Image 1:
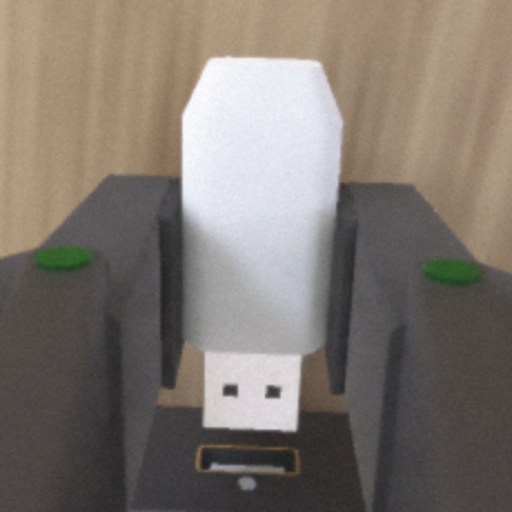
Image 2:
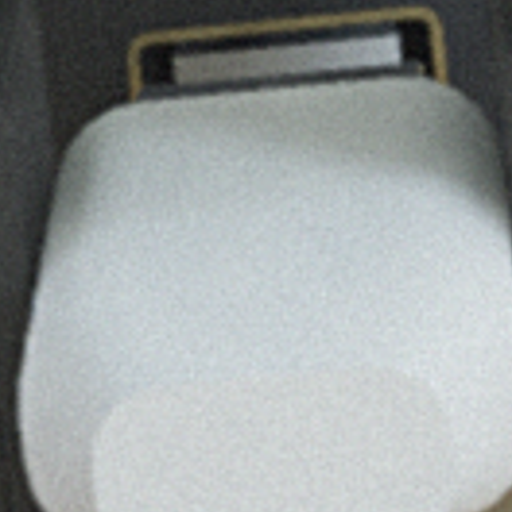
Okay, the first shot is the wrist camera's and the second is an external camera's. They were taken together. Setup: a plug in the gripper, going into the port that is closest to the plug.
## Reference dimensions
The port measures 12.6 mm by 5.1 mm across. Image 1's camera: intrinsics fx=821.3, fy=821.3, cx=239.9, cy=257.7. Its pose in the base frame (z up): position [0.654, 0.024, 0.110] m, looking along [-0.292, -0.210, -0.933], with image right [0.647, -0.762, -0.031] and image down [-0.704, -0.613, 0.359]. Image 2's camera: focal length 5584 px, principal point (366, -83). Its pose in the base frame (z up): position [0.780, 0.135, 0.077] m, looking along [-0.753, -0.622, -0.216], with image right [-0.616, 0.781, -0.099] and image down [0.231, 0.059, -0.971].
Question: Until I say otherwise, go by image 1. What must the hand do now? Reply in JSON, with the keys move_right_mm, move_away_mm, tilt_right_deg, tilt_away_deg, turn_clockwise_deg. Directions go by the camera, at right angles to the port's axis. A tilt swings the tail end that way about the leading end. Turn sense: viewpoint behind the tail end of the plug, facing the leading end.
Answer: {"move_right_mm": -0.2, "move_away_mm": -0.1, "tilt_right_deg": 0, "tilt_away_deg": 0, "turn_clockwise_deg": 0}
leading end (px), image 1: (250, 421)
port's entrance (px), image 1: (247, 459)
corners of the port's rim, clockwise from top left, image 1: (201, 446), (295, 450), (296, 473), (198, 469)
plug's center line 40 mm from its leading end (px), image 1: (262, 112)
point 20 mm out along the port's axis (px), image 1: (252, 322)
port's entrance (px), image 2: (289, 87)
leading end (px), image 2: (284, 124)
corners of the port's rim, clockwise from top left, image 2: (136, 43), (430, 14), (442, 129), (149, 158)
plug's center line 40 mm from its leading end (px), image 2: (275, 418)
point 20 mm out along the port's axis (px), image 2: (287, 211)
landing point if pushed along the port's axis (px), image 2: (284, 89)
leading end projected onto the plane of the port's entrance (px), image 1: (249, 459)
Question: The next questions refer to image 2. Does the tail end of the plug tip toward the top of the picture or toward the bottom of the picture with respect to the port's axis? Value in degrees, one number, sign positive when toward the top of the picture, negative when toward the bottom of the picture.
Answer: 0
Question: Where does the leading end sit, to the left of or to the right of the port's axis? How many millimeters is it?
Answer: 0 mm
